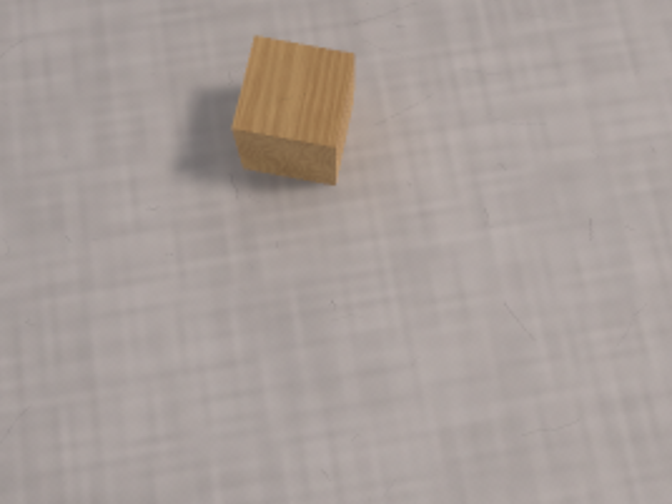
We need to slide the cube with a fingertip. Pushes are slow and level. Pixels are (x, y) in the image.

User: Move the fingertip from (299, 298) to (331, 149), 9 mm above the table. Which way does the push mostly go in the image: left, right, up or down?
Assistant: up

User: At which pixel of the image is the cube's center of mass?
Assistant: (296, 113)

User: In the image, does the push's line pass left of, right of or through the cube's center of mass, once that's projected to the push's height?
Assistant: Right of it

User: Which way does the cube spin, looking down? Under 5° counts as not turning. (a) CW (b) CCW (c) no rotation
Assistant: b
